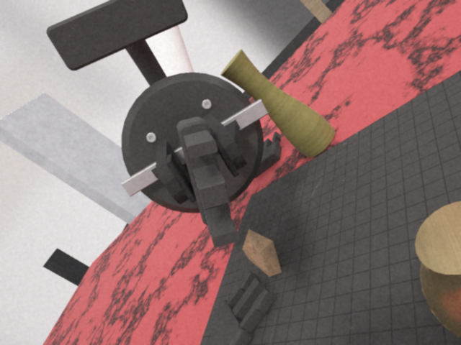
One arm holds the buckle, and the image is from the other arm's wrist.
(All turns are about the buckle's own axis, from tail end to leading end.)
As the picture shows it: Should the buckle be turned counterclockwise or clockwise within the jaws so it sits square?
counterclockwise
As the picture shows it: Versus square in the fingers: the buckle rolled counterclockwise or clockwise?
clockwise
